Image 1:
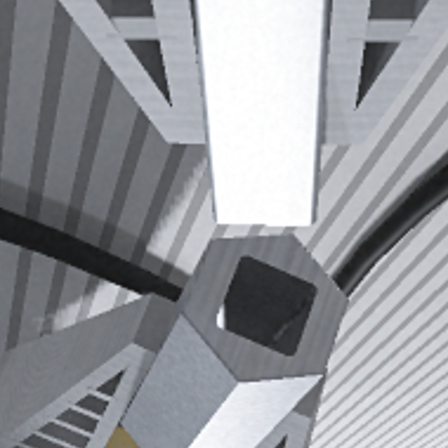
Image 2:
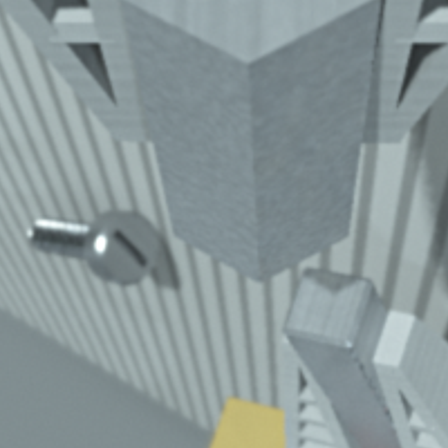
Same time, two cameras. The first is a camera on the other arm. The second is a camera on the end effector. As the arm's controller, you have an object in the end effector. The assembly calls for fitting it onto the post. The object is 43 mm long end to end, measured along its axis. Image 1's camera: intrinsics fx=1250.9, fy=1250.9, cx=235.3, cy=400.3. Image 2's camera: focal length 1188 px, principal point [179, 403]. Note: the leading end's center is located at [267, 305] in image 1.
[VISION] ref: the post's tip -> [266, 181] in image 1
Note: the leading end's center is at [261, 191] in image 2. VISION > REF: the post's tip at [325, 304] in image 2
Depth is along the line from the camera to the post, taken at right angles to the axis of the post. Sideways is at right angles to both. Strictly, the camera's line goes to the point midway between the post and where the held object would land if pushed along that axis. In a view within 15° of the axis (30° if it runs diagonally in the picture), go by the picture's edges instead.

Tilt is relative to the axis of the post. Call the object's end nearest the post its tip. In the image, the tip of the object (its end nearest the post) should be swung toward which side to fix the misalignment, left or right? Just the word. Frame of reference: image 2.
right
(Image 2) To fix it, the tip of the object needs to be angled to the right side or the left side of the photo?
It needs to be angled to the right side.
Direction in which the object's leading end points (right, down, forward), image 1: [0.25, -0.31, -0.92]
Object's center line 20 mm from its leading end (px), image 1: [226, 363]
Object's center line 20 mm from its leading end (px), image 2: [258, 94]
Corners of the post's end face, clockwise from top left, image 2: [305, 269], [366, 281], [346, 340], [285, 327]
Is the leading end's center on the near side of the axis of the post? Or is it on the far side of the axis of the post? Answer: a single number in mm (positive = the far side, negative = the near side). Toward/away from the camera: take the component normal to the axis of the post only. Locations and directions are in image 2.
0.0
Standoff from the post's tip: 29.1 mm
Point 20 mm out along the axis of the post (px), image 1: [267, 271]
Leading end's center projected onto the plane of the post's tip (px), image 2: [325, 304]
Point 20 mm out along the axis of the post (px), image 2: [284, 231]
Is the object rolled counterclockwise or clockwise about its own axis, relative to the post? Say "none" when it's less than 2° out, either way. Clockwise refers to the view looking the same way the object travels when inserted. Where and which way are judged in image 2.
Counterclockwise
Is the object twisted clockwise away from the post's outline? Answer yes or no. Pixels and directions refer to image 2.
No
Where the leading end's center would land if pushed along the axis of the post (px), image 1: [265, 182]
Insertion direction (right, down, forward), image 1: [-0.03, -0.32, -0.95]
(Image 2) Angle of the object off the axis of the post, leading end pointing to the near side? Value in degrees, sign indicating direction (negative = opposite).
-12
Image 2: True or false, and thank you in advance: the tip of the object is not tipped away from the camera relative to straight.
False
